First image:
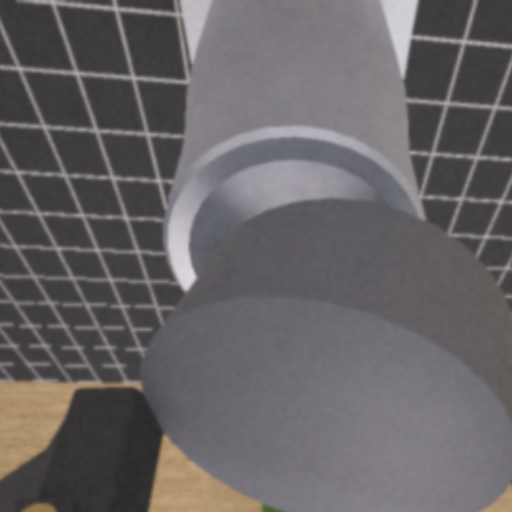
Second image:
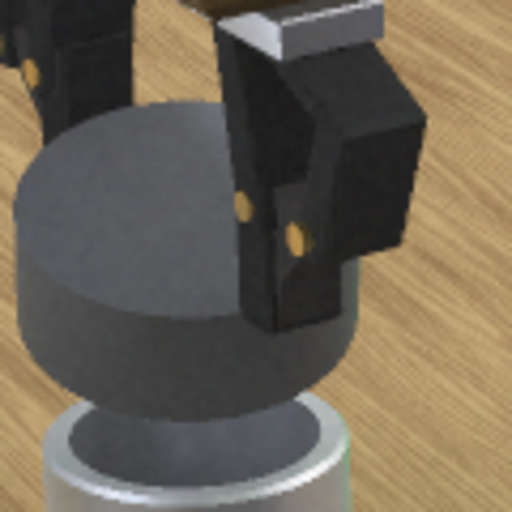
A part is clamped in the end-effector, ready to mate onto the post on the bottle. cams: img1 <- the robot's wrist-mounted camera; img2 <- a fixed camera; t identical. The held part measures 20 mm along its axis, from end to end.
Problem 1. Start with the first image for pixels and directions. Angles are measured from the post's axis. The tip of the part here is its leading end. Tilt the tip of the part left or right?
Left
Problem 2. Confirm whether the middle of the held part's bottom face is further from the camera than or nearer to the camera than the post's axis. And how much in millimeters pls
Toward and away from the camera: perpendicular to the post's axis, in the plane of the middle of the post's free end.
4 mm further
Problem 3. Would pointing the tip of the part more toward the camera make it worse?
No
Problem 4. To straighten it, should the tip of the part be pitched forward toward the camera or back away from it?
The tip should be pitched forward toward the camera.
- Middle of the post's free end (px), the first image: (298, 265)
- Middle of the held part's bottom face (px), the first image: (348, 348)
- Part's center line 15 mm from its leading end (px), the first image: (327, 418)
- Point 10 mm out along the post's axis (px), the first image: (298, 305)
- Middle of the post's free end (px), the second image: (194, 433)
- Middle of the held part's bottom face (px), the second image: (187, 311)
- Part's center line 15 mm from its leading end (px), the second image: (187, 233)
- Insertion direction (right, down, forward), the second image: [0.06, 0.90, 0.43]
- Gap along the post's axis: 16 mm
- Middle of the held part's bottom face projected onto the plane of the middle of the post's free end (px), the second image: (191, 408)
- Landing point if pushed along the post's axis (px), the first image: (343, 281)
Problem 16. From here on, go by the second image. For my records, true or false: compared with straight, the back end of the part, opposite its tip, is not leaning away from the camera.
True
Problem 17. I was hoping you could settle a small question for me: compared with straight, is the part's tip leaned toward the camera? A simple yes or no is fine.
No
